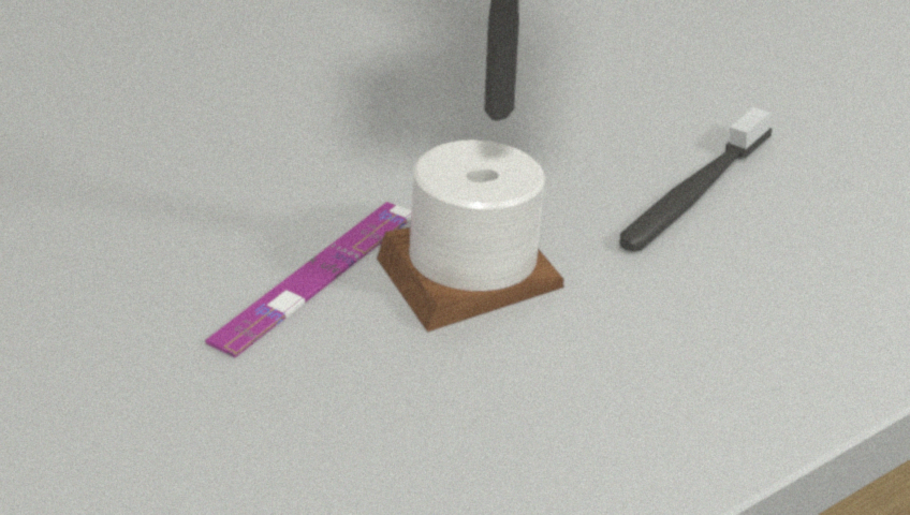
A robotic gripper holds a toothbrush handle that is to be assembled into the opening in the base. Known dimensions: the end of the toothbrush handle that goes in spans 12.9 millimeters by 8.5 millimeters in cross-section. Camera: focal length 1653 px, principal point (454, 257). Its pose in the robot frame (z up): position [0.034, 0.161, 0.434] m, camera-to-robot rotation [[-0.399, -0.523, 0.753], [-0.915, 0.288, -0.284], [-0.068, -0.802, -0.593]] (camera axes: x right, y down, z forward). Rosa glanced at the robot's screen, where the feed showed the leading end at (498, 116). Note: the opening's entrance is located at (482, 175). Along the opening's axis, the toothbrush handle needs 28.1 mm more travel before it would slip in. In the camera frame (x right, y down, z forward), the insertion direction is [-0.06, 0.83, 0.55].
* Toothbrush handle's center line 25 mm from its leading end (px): (501, 64)
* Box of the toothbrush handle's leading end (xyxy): [489, 112, 507, 120]
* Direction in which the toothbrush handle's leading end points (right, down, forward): [-0.03, 0.79, 0.62]
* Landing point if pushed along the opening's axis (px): (494, 175)
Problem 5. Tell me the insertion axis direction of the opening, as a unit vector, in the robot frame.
[0.00, 0.14, -0.99]
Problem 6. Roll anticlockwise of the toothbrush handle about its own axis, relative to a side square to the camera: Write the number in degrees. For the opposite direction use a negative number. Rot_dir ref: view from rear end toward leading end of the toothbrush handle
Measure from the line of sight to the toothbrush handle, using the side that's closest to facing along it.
29
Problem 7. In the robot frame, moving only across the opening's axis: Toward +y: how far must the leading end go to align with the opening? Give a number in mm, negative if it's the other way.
4.6
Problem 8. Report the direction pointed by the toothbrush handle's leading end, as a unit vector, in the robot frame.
[0.06, 0.07, -1.00]
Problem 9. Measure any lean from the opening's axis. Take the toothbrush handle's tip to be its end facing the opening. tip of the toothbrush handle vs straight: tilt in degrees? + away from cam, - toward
+5°
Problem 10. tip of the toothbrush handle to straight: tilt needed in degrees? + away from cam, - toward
-5°
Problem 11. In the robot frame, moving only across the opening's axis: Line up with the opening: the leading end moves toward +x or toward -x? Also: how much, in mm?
1.6 mm +x
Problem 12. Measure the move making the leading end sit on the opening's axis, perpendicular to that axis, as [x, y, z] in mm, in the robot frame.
[1.6, 4.6, 0.6]
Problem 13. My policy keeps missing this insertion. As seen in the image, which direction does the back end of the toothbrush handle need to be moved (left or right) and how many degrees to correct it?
Right, 2 degrees
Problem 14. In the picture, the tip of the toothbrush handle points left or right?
right
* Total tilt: 5°
